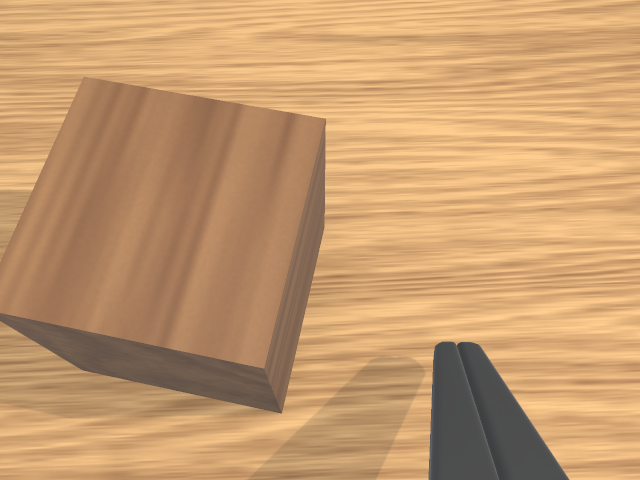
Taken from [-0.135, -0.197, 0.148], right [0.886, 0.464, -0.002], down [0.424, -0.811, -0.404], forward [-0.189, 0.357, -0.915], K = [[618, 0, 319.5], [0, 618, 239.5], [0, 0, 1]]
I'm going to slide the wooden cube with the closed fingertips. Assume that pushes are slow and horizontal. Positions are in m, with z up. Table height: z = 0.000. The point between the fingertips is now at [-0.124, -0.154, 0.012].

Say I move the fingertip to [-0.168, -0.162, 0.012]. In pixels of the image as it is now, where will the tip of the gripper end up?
[264, 295]

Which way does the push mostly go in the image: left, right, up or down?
left

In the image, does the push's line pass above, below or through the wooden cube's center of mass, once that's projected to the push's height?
Through it

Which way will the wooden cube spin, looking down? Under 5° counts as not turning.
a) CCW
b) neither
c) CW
b
